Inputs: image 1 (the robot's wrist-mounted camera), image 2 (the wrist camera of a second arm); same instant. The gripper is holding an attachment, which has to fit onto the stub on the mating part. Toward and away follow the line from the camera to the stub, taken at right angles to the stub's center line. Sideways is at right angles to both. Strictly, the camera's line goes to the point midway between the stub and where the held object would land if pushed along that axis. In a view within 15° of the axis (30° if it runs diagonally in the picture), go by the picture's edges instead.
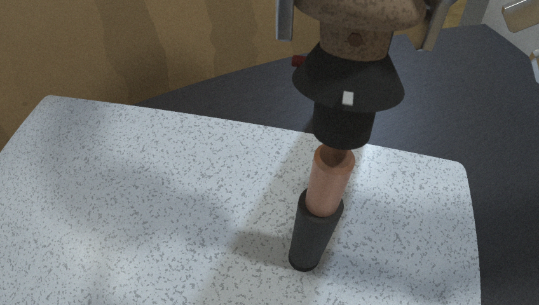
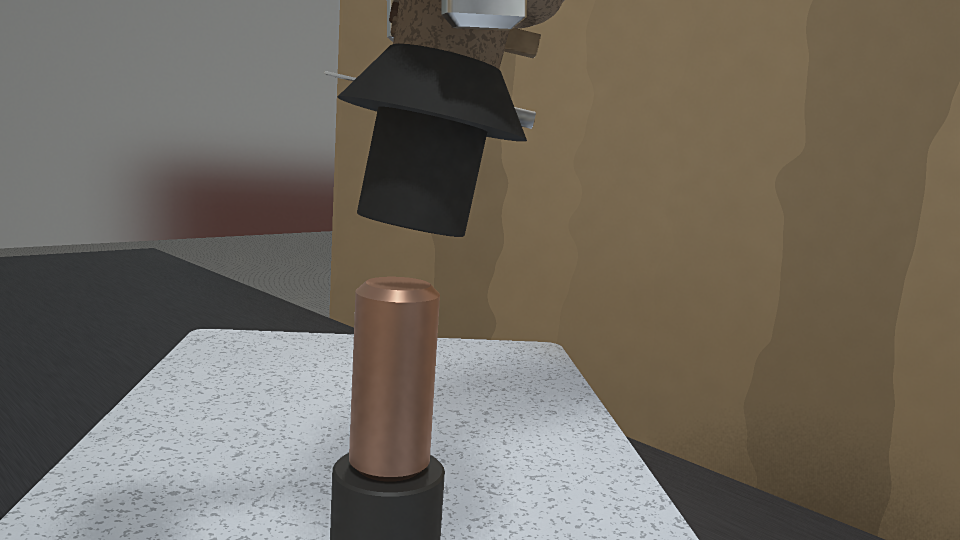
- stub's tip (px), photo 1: (335, 155)
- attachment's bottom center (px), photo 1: (341, 131)
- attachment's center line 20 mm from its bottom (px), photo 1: (348, 85)
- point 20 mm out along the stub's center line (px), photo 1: (345, 120)
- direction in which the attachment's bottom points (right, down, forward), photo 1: [0.02, 0.74, 0.67]
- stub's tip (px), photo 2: (398, 283)
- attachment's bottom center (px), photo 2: (410, 225)
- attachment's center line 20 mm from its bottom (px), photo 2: (431, 128)
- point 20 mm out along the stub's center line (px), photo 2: (403, 187)
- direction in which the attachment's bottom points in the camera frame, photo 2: [-0.22, 0.97, 0.11]
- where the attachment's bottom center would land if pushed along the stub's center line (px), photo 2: (407, 283)
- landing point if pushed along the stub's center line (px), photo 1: (335, 151)

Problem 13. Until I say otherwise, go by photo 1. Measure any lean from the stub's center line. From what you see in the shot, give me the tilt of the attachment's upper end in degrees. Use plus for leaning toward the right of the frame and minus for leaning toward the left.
-4°

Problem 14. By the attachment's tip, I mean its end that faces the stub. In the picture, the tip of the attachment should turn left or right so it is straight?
left

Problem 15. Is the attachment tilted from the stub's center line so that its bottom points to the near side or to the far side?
near side

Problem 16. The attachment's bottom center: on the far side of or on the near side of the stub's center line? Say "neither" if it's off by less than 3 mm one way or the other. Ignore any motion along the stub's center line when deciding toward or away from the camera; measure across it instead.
neither
